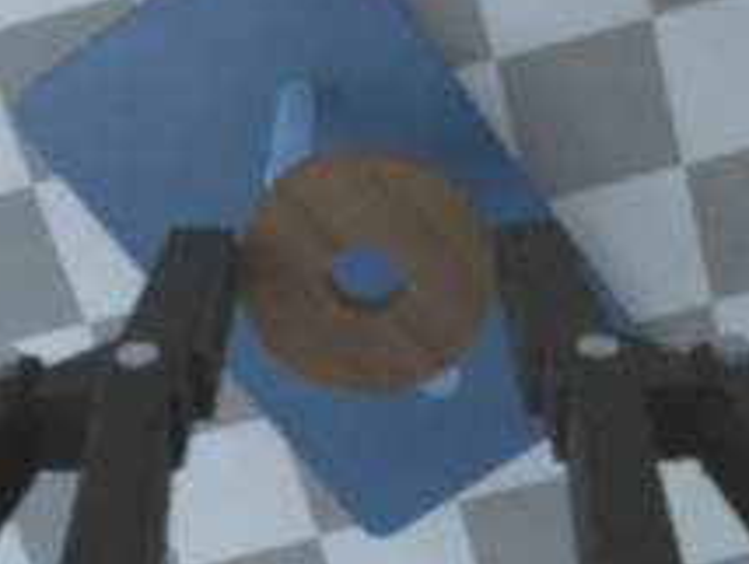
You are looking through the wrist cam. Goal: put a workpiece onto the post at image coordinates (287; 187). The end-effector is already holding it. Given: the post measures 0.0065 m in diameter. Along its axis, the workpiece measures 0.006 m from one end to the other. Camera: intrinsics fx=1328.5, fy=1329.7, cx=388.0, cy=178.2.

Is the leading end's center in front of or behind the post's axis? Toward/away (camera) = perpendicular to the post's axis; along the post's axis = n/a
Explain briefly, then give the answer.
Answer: Leading end at (368, 263), post at (287, 187)
Gap along the axis ≈ 8.8 mm
Pushed straight on, it lands at (366, 240)
Its miss has a component of 51.2 px away from the viewer
Scale that way ≈ 6.15 px/mm
Offset = 51.2 / 6.15 = 8.3 mm
=> Behind

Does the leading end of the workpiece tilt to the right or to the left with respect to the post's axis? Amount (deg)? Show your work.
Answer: Leading end at (368, 263)
10 mm back along its center line: (363, 290)
If it were straight, that would be at (369, 291)
The difference has a component of 6.0 px to the left
At about 7.14 px/mm, that's 6.0 / 7.14 = 0.8 mm
Its tail end leans asin(0.8 / 10) = 5° that way, so its leading end points to the right
=> Right, 5 degrees

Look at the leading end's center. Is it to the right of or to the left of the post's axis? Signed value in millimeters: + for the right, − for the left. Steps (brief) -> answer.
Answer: Leading end at (368, 263), post at (287, 187)
Gap along the axis ≈ 8.8 mm
Pushed straight on, it lands at (366, 240)
Its miss has a component of 81.5 px to the right
Scale that way ≈ 6.58 px/mm
Offset = 81.5 / 6.58 = 12.4 mm
=> 12.4
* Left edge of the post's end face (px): (265, 186)
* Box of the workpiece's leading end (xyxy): [243, 142, 494, 376]
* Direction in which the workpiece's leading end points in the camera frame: [0.05, -0.33, 0.94]
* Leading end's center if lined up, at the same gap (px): (284, 207)
